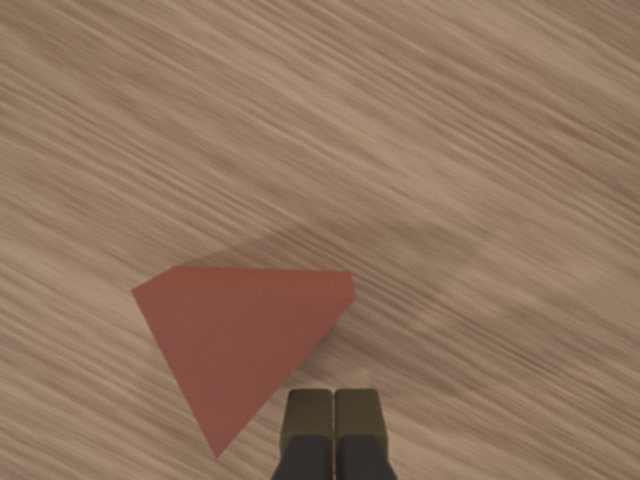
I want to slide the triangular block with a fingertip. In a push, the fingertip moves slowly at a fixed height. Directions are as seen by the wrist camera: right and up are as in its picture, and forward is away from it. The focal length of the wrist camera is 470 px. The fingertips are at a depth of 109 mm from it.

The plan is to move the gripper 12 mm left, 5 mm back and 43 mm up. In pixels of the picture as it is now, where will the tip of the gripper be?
(281, 232)

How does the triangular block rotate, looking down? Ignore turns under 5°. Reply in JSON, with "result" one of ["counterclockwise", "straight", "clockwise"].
{"result": "counterclockwise"}
